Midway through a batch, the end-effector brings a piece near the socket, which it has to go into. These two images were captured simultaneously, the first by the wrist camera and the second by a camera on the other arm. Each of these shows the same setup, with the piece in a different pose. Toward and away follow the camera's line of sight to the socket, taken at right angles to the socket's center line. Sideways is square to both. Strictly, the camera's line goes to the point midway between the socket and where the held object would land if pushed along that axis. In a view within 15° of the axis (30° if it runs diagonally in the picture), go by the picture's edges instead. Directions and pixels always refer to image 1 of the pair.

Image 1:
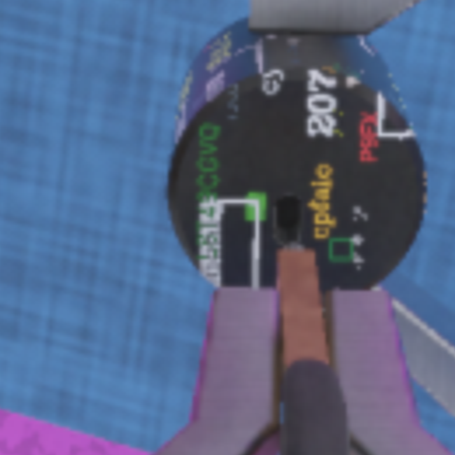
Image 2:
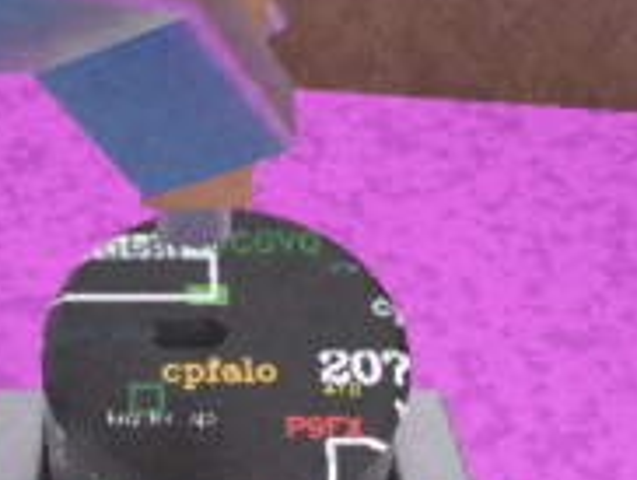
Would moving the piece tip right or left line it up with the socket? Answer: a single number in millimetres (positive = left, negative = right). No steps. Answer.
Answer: 0.1

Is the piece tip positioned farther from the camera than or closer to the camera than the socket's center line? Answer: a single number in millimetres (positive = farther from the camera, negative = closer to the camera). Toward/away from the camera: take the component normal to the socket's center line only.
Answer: 0.1

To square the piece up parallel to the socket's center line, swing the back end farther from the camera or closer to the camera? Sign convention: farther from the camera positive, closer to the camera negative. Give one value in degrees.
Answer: 0

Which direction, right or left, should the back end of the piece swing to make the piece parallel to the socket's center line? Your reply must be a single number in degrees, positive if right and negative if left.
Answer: 0

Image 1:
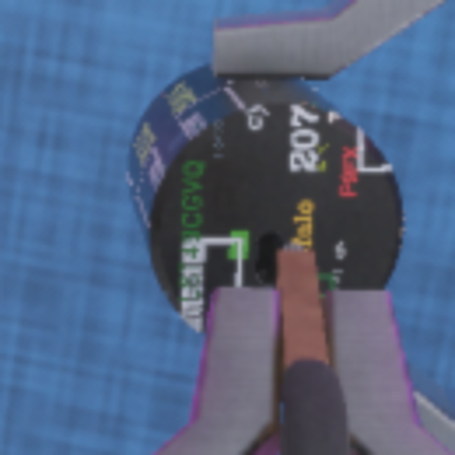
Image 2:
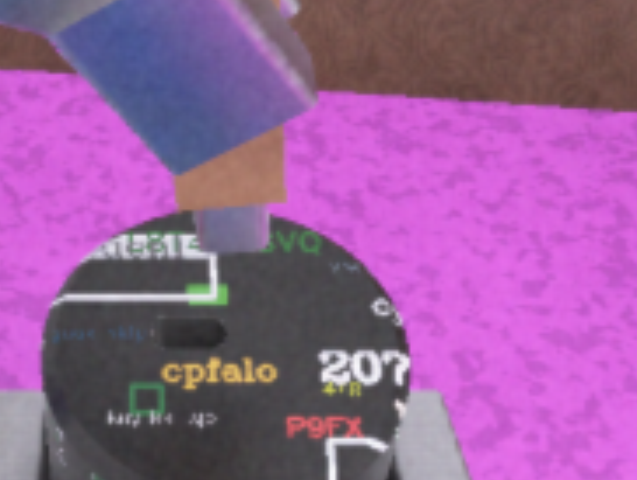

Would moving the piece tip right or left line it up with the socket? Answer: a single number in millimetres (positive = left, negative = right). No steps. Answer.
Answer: 1.9

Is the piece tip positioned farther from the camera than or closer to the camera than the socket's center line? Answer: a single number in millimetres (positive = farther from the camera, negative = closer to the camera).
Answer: -2.7

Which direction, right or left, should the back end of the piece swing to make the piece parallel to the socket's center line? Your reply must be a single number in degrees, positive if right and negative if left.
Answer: 10
